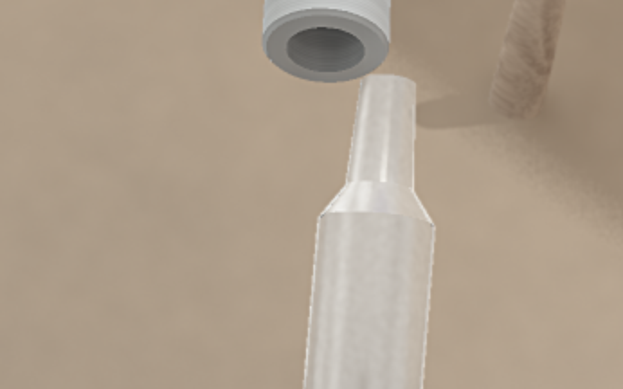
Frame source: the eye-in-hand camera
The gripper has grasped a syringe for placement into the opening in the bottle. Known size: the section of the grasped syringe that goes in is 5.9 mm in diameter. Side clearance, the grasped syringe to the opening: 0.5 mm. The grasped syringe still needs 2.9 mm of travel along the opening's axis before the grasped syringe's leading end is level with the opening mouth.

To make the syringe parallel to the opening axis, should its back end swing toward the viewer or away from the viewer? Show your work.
If it were straight, the syringe would be seen about 58° from end-on
It's seen about 73° from end-on
Its back end leans 73 - 58 = 15° away from the viewer, so its tip points toward the viewer
Final answer: toward
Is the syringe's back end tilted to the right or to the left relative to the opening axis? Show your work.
Tip at (388, 82)
20 mm back along its center line: (368, 314)
If it were straight, that would be at (382, 299)
The difference has a component of 11.7 px to the left
At about 12.17 px/mm, that's 11.7 / 12.17 = 1.0 mm
Its back end leans asin(1.0 / 20) = 3° that way, so its tip points to the right
Final answer: left
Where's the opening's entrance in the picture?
(325, 50)
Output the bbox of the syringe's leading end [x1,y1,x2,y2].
[361, 74, 415, 91]
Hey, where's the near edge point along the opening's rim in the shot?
(325, 27)
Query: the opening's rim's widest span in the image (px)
79
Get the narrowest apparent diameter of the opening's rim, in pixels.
45
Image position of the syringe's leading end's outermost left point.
(360, 80)
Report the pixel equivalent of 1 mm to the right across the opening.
11.6
